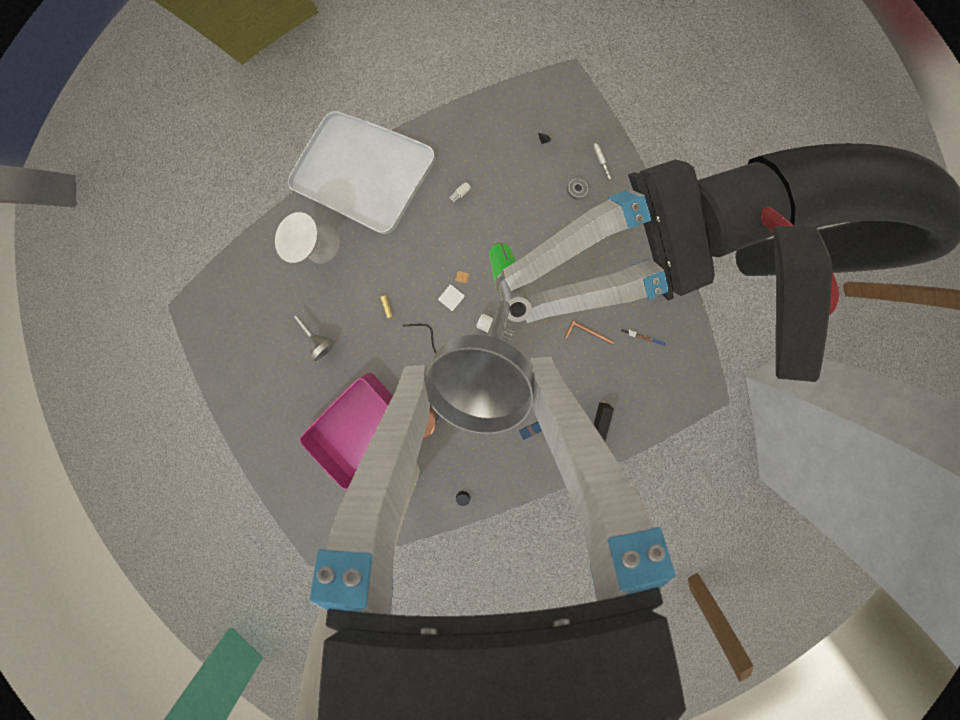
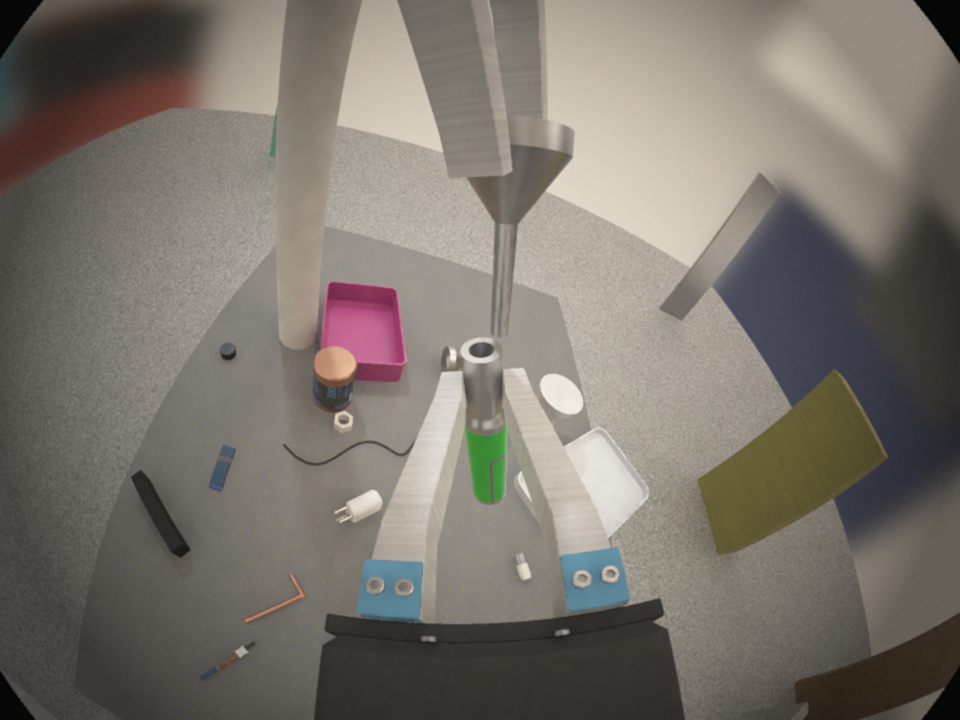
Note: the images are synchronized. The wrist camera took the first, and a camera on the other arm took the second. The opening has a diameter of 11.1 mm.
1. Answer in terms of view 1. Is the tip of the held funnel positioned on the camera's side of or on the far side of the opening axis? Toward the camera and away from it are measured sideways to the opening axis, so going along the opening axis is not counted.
camera's side
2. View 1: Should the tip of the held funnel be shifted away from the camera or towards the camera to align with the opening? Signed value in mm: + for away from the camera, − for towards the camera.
+7
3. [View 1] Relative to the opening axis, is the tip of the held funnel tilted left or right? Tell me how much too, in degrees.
right, 13°
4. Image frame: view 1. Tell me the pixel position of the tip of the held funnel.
x=504, y=306
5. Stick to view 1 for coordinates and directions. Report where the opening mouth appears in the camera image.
x=517, y=309
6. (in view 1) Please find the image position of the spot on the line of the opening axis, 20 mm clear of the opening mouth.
x=522, y=324
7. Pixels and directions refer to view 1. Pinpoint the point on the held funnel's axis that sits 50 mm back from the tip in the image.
x=491, y=349
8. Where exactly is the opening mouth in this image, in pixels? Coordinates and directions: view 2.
x=481, y=349
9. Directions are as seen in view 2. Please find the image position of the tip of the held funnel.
x=498, y=334
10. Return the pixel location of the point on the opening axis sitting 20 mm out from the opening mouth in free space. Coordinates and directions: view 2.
x=479, y=309
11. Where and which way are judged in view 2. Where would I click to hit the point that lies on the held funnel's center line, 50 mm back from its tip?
x=506, y=217
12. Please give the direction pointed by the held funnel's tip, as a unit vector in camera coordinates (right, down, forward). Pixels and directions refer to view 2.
[-0.04, 0.88, 0.47]
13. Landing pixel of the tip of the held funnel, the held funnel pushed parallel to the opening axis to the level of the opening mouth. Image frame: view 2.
x=499, y=339
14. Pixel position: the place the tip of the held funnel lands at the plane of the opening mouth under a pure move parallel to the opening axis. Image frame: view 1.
x=503, y=303
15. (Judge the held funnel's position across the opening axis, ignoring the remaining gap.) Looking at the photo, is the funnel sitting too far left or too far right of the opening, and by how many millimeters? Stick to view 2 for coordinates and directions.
Too far right, 8 mm
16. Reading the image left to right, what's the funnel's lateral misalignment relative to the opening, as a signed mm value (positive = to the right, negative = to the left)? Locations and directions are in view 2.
+8 mm
